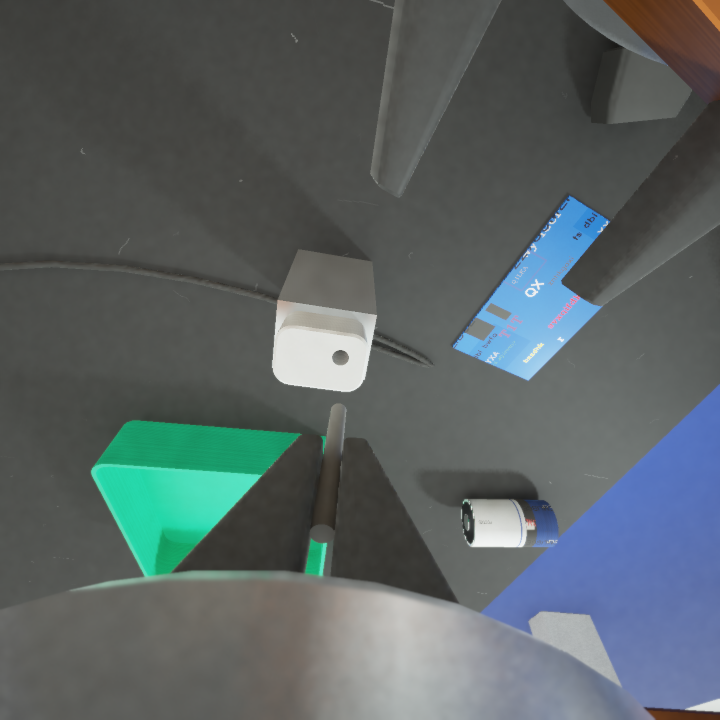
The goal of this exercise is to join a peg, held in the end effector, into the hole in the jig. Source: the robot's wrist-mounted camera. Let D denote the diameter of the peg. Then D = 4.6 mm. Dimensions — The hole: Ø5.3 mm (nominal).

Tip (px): (338, 410)
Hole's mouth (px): (340, 357)
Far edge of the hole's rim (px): (340, 365)
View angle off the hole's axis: 23 deg
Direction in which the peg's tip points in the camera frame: [0.01, -0.36, 0.93]
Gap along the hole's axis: 10.3 mm
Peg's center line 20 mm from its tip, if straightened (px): (337, 451)
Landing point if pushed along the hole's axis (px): (339, 393)
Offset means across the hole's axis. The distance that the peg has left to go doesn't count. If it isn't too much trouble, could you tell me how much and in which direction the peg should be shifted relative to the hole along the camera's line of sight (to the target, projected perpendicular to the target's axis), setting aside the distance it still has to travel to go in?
12.9 mm toward the camera
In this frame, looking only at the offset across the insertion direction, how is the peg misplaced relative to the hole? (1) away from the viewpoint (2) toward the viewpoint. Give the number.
1
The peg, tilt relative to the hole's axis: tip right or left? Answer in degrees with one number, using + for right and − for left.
3
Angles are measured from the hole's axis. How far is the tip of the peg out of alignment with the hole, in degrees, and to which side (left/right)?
3 degrees, right
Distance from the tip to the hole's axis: 12.9 mm
